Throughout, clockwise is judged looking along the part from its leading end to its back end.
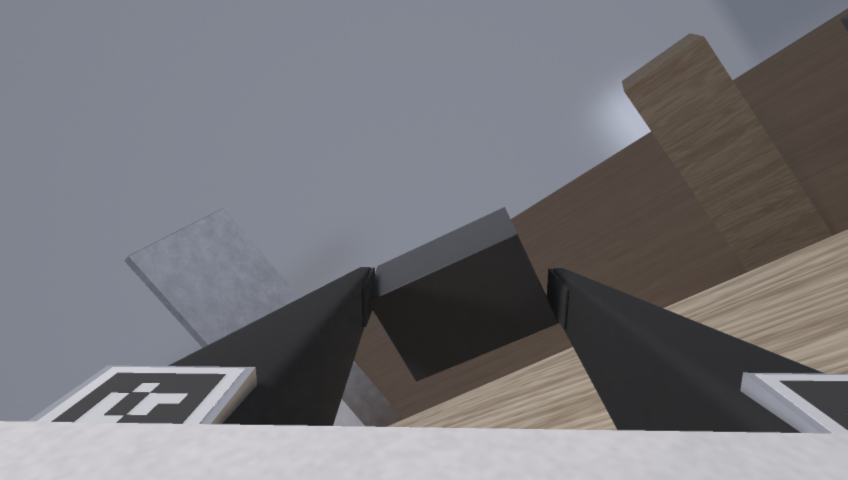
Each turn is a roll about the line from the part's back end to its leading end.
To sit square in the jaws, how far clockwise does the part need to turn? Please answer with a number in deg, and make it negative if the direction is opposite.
-27
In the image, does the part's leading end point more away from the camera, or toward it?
away
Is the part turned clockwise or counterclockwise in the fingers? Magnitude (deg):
27° clockwise
